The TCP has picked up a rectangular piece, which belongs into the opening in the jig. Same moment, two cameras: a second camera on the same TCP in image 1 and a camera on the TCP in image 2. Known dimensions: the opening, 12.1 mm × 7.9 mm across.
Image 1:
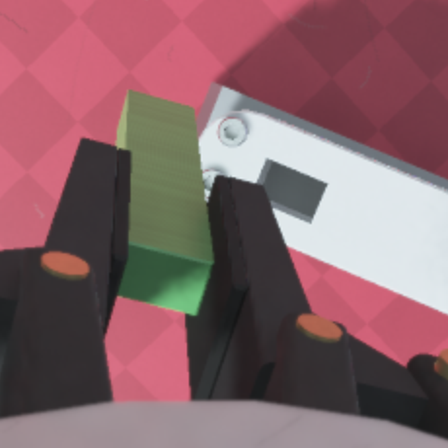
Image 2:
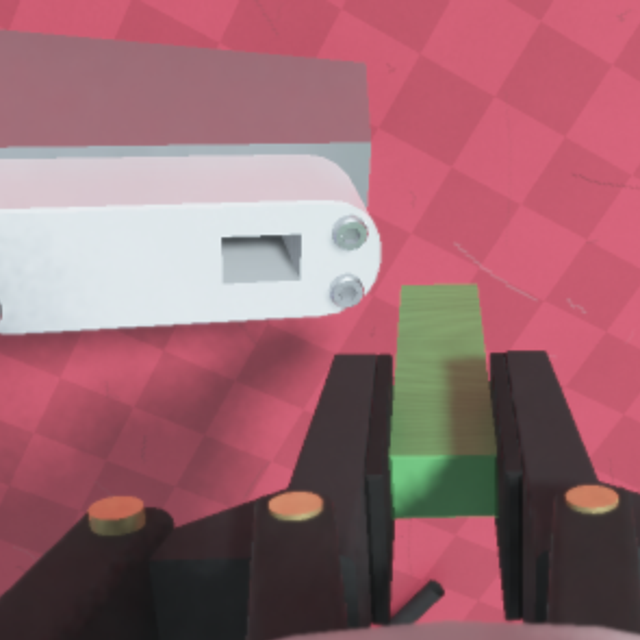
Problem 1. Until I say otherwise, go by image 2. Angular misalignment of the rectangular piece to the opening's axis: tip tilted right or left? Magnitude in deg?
9.8° right
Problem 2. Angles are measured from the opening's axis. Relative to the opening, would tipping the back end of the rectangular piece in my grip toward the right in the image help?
Yes
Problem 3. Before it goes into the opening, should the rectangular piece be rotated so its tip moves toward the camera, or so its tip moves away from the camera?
It should be rotated so its tip moves toward the camera.
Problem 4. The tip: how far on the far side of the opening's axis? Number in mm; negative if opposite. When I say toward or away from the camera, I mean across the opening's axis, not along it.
13.8
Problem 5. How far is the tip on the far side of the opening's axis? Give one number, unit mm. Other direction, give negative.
13.8
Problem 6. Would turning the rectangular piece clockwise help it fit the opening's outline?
Yes.
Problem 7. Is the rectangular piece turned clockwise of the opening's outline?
No.
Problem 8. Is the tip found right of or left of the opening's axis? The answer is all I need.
right
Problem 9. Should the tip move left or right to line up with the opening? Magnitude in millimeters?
21.5 mm left
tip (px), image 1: (155, 118)
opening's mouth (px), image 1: (288, 190)
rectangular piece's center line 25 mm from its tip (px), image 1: (156, 166)
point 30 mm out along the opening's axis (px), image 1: (273, 197)
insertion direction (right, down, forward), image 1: [0.14, -0.14, 0.98]
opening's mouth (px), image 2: (261, 259)
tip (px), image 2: (439, 307)
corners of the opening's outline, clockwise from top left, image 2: (221, 237), (301, 234), (300, 280), (222, 284)
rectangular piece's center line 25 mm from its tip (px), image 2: (441, 362)
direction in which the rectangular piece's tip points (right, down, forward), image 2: [-0.06, -0.45, 0.89]
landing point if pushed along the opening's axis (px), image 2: (419, 270)
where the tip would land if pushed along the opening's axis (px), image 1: (167, 119)
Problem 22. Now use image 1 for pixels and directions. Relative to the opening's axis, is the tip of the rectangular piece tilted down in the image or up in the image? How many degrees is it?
18.6° up
